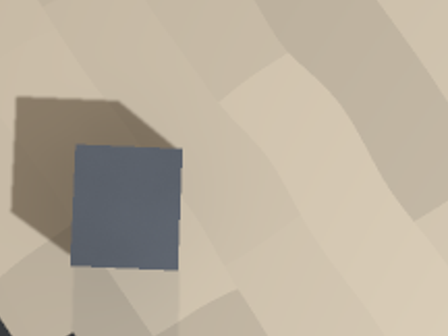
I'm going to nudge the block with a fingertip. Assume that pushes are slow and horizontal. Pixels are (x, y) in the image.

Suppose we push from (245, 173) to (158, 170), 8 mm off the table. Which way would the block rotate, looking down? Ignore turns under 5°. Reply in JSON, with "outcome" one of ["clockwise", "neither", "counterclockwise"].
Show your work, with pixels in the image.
In the image, it goes mostly left.
The center of mass is at (126, 205).
The push's line passes above the center of mass.
Pushing left, above the center of mass, turns it counterclockwise.
Answer: {"outcome": "counterclockwise"}
